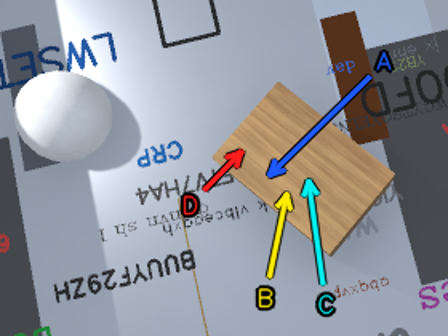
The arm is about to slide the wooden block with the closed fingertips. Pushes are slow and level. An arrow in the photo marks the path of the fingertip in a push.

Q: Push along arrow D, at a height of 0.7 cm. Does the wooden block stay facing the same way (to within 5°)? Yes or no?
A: No
